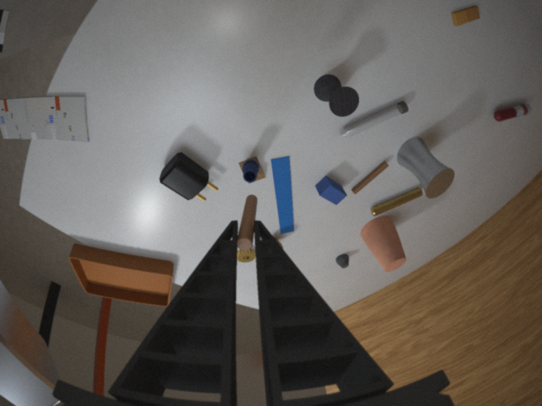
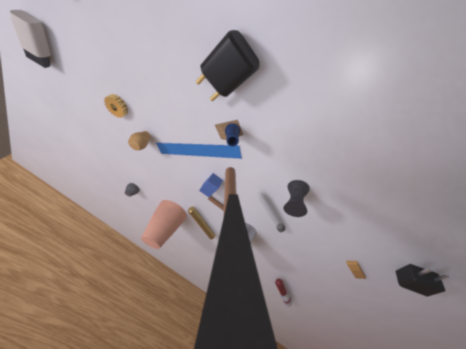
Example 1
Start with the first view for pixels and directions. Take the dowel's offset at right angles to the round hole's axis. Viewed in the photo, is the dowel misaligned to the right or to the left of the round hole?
Right
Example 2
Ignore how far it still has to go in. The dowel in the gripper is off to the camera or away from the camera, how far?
Away from the camera, 1.7 mm.
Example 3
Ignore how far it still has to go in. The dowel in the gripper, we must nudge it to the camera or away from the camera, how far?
To the camera, 1.7 mm.
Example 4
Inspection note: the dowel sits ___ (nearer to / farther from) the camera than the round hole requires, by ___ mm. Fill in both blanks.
Farther from, 1.7 mm
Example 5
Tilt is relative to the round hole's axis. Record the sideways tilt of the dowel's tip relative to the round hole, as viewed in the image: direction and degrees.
Right, 3°
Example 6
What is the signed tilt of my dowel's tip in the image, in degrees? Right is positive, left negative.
3°
